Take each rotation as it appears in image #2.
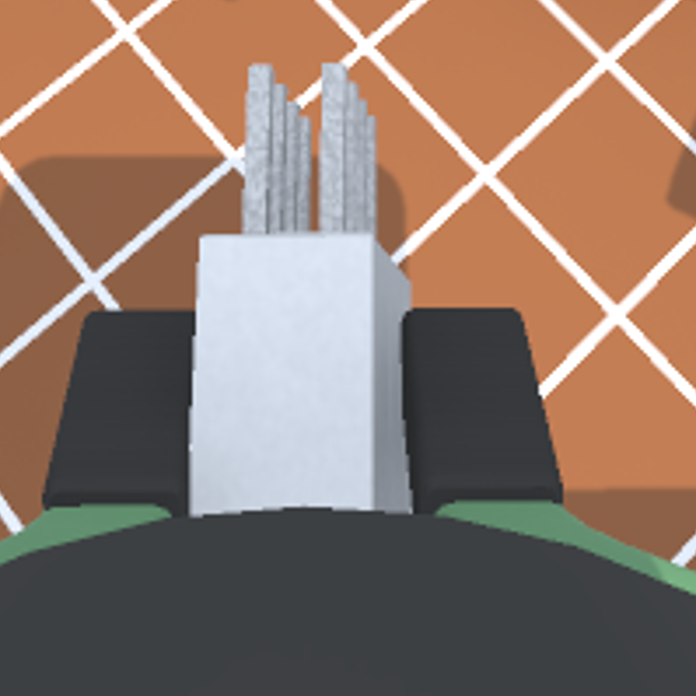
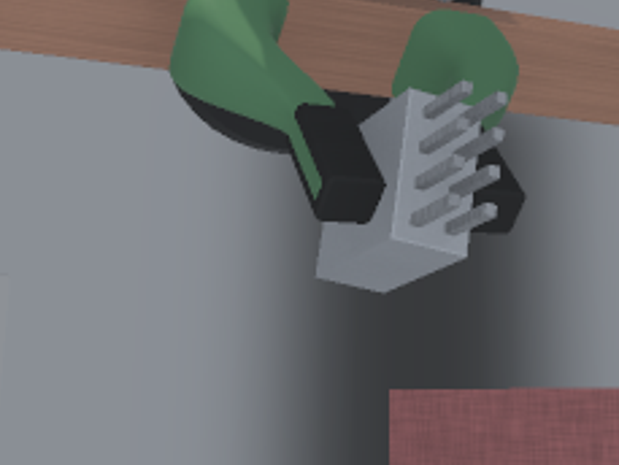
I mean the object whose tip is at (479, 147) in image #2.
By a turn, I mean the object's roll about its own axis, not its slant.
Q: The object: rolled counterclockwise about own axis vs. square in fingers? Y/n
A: no

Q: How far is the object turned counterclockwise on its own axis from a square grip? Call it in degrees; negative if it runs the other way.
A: -10
